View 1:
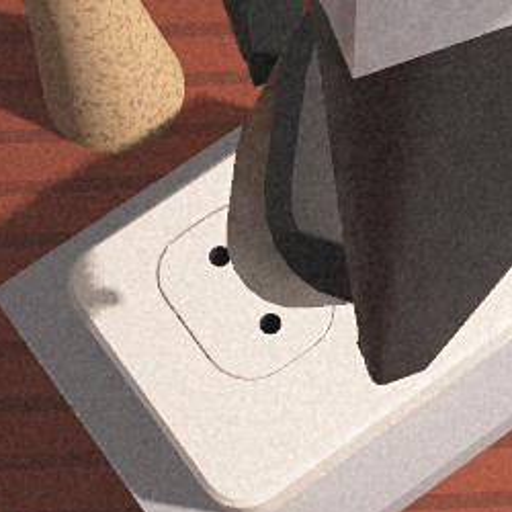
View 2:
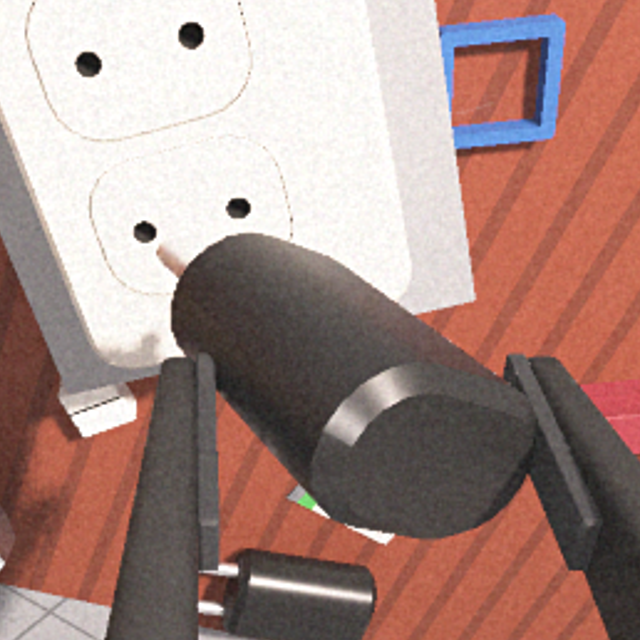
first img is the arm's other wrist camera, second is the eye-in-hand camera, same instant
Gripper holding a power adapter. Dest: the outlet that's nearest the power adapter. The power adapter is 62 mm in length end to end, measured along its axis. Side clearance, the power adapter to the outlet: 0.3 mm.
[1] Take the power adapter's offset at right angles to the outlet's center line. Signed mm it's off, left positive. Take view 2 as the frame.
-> -4.1 mm
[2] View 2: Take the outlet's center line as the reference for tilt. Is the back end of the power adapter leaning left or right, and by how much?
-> Right, 23°
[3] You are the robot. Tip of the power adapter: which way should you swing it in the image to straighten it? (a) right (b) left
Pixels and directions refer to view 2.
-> a
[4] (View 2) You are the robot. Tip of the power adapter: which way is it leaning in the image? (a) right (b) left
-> b
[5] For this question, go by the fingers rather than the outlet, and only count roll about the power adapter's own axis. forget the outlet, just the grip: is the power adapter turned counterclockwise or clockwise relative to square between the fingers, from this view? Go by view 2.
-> clockwise
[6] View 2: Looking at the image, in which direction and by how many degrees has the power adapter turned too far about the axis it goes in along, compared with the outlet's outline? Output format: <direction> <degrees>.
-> clockwise 43
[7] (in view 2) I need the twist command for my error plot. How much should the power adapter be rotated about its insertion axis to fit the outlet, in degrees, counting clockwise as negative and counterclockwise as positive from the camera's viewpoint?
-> 43°
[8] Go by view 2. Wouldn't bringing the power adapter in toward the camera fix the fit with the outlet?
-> No
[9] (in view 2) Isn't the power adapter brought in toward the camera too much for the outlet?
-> Yes
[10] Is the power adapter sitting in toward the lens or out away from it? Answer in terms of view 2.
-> in
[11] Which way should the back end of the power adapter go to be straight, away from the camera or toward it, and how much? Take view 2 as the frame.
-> Away from the camera, 4 degrees.
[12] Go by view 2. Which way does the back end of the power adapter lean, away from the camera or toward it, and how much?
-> Toward the camera, 4 degrees.
